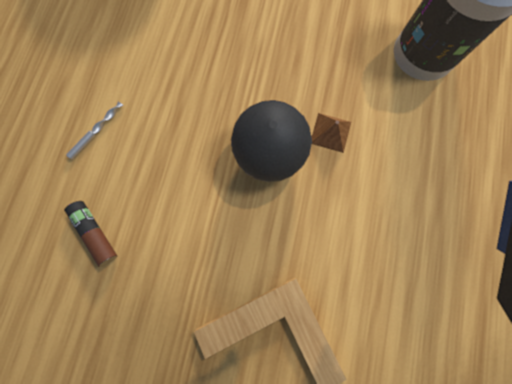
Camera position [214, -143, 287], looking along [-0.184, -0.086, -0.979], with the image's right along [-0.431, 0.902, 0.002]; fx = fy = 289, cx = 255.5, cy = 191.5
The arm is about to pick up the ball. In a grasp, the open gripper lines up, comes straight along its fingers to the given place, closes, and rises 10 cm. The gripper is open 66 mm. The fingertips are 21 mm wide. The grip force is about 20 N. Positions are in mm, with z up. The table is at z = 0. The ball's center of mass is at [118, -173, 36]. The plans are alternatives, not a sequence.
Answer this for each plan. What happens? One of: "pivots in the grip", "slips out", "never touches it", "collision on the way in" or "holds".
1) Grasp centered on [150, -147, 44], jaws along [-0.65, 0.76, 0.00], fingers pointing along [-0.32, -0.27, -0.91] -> slips out
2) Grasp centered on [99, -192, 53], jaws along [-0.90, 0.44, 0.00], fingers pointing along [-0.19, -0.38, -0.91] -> collision on the way in
